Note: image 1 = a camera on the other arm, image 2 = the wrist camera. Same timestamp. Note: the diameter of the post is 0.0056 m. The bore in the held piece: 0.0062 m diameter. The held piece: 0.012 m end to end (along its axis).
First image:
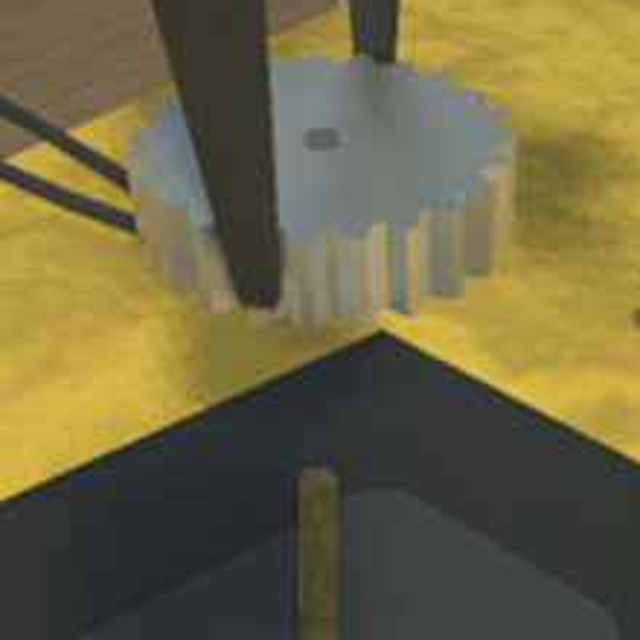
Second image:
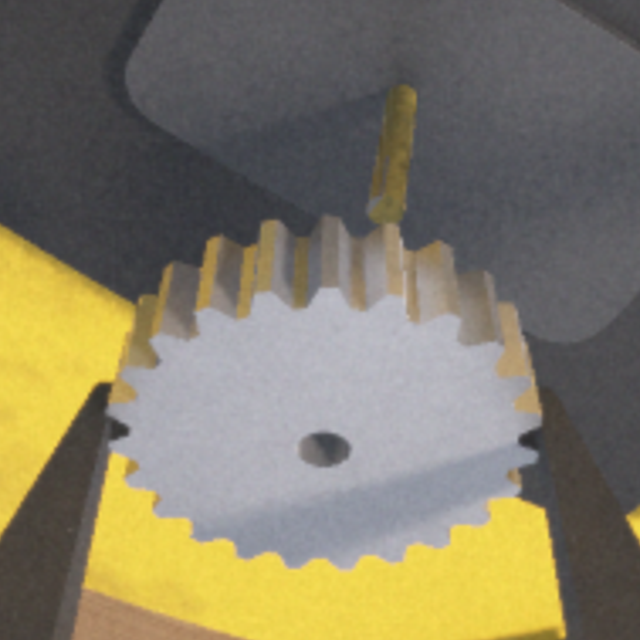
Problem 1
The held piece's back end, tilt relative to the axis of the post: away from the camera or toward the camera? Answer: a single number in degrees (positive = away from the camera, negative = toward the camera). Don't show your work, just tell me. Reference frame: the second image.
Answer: 1
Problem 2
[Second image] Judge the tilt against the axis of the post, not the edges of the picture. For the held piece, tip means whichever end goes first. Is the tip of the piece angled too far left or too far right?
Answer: Too far left
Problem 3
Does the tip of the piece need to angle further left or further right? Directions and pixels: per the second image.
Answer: Further right
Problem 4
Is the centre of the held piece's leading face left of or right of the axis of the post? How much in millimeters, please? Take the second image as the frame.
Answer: 4.2 mm left
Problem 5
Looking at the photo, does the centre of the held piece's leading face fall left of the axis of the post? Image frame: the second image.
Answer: yes
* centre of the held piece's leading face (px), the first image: (327,224)
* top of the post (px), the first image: (317,478)
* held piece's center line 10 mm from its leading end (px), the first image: (323,156)
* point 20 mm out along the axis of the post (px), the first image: (317,359)
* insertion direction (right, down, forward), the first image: [-0.06, 0.79, 0.62]
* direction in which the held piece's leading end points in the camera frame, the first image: [0.00, 0.71, 0.70]
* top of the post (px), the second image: (385,210)
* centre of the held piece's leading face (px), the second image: (325,375)
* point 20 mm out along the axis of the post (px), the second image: (373,290)
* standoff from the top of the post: 38.4 mm
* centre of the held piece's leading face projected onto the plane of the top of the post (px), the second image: (358,207)
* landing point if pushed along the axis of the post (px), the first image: (327,463)
